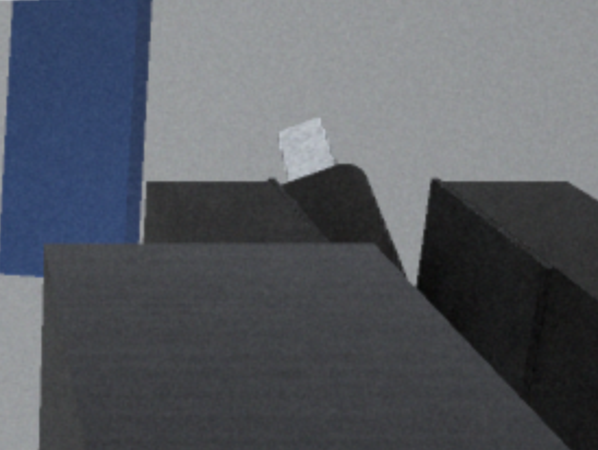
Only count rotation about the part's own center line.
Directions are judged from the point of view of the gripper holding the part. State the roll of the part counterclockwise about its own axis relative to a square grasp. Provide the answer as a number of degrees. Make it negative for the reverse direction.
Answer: 28

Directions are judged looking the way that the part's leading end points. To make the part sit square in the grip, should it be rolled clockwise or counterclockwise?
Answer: Clockwise

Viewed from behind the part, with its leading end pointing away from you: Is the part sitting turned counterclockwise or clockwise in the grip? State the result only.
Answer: Counterclockwise

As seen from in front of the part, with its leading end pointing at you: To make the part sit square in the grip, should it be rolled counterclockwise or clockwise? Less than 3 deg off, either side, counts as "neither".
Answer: Counterclockwise
